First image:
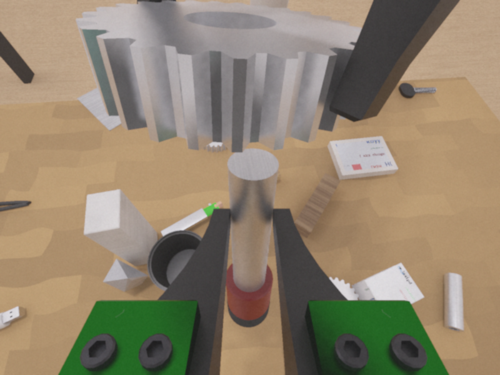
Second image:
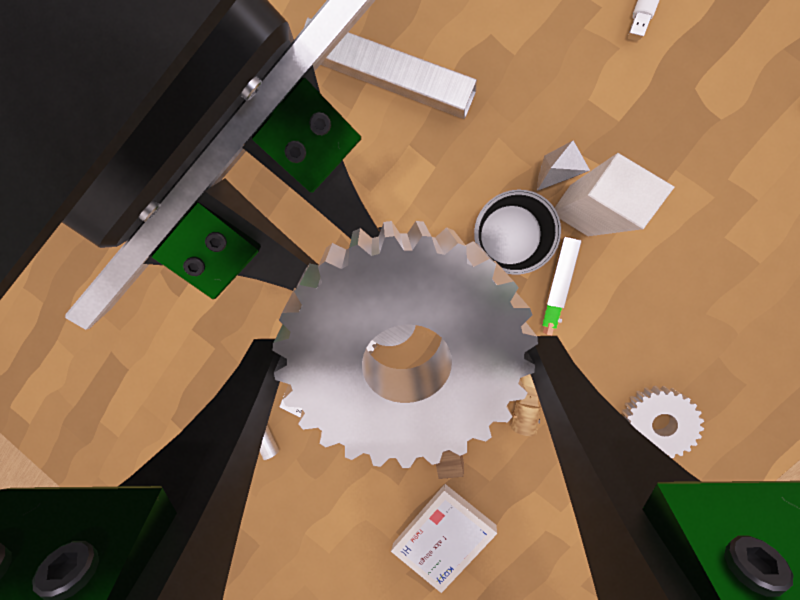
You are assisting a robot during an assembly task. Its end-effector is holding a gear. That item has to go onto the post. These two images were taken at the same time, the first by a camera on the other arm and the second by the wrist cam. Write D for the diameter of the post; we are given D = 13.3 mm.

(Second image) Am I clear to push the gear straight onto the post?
Not yet. Tilt the gear's back end 3° nearer to the camera, pivoting on its leading end. Move the gear 2.6 mm to the left and 5.0 mm further from the camera. Then push it straight on.
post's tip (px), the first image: x=253, y=163
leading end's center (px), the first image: x=230, y=87
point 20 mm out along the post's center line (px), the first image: x=255, y=86
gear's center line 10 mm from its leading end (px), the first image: x=230, y=29
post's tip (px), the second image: x=389, y=321
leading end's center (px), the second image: x=403, y=335
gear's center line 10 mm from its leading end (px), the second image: x=406, y=360
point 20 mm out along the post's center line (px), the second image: x=393, y=358
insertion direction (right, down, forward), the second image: [-0.06, -0.32, 0.95]
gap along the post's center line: 20.6 mm
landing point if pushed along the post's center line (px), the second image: x=397, y=301
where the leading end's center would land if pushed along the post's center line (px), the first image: x=232, y=168
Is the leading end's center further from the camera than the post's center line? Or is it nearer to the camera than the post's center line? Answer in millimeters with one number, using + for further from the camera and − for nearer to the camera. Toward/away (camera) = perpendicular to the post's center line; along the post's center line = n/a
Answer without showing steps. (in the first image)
-2.3
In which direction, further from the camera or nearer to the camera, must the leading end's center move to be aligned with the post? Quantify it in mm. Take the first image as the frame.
further, 2.3 mm
